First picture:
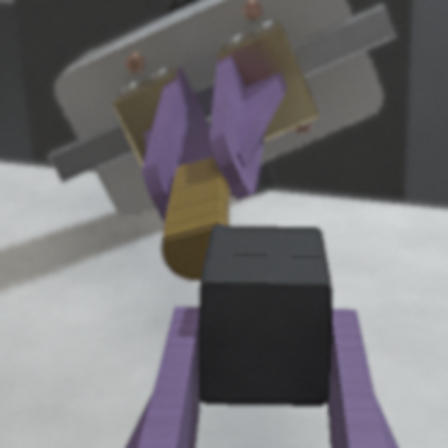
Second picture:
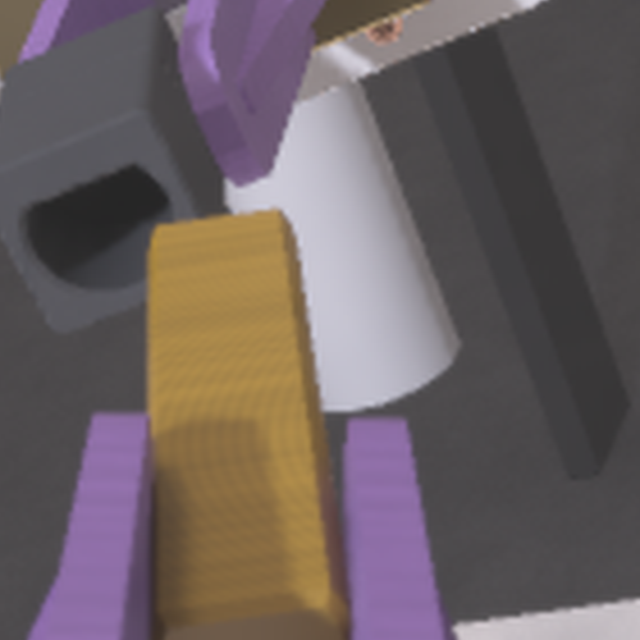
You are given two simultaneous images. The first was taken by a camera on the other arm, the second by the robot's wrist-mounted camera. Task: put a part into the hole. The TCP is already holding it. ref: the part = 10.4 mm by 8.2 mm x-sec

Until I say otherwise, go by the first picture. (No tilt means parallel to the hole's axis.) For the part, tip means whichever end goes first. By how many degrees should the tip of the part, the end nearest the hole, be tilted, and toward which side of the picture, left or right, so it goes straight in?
3° to the left

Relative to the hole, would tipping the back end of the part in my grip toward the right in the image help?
Yes

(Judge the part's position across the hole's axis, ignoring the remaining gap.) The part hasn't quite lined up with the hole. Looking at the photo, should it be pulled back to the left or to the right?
It should be pulled back to the right.

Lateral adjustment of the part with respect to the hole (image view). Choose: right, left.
Right

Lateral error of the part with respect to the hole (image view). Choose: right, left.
Left
